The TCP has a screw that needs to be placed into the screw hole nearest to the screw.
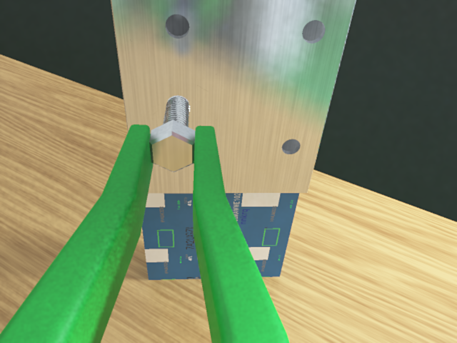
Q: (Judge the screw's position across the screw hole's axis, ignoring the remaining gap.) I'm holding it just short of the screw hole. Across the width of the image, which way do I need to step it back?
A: To the left.
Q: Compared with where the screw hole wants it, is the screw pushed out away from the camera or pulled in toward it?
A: Pushed out
